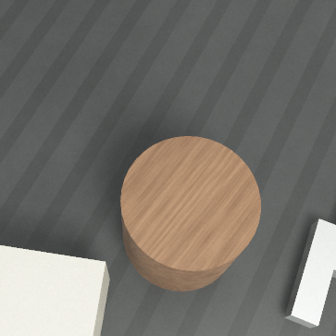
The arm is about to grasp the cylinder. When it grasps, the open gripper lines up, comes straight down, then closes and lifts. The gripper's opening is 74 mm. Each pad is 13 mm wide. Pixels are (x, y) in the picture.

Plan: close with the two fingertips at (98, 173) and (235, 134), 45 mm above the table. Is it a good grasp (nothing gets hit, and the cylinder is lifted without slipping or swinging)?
No.
